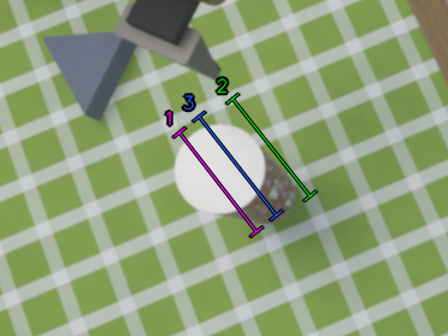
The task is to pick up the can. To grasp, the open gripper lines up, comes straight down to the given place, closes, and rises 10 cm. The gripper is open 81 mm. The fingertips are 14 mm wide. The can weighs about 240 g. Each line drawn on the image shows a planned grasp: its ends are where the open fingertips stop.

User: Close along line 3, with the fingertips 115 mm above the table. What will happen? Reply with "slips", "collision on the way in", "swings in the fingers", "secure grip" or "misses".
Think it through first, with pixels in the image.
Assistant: Open fingertips: (199, 116) and (276, 215)
Way in: clear.
The fingers overlap it by 19 mm from their tips.
Width at the pads: 52 mm
Once gripped, the pads press on it head-on.
Weight: about 240 g
Center of mass: (246, 183), 8 mm horizontally from the middle of where it's gripped
The pads can hold that.
Answer: secure grip
